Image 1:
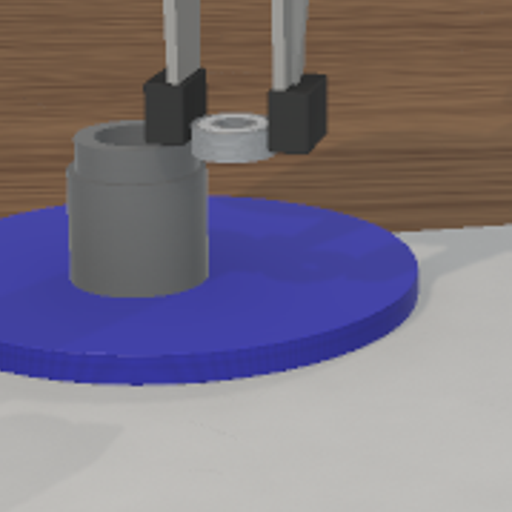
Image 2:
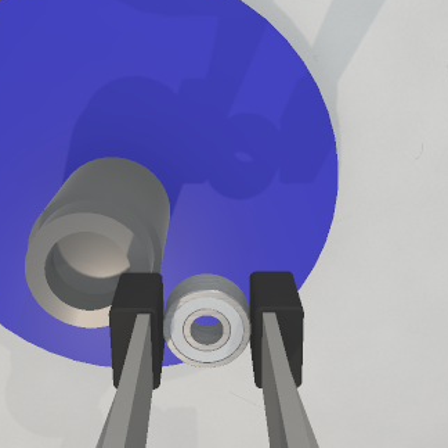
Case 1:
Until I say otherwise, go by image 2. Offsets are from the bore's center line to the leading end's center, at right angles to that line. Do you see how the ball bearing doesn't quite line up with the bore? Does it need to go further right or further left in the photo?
It needs to go further left.
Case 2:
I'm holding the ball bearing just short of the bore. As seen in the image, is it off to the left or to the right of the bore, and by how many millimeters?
To the right, 29.4 mm
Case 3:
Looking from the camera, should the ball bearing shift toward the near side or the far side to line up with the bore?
Near side
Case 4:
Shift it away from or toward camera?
Toward
